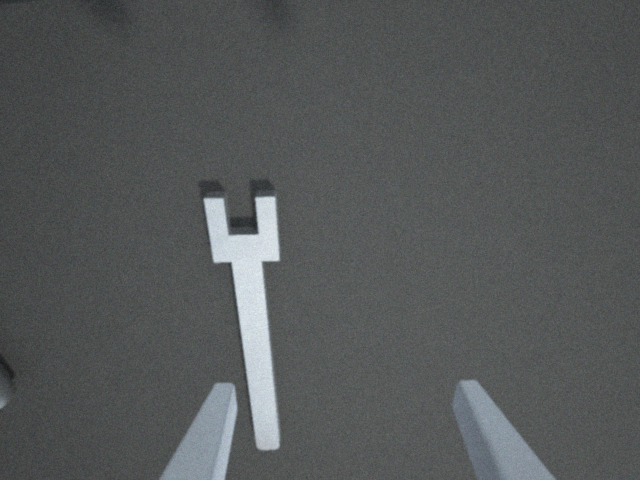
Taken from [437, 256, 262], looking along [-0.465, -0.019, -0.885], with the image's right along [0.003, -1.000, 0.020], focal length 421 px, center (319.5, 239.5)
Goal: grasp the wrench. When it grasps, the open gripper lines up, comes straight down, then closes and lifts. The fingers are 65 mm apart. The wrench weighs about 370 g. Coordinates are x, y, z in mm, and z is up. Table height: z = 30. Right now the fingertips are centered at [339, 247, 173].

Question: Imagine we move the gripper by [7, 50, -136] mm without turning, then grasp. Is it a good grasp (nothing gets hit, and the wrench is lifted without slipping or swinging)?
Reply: No.

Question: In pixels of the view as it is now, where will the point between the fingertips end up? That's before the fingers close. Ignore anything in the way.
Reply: [241, 200]

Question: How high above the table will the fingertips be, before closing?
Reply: 7 mm

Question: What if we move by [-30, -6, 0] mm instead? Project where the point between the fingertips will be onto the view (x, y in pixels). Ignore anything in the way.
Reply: [359, 460]

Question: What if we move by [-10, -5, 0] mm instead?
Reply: [361, 418]

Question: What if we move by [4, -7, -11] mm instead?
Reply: [367, 359]

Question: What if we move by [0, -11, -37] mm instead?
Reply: [368, 316]

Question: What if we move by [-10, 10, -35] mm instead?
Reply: [311, 341]

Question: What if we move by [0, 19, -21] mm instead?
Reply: [284, 346]
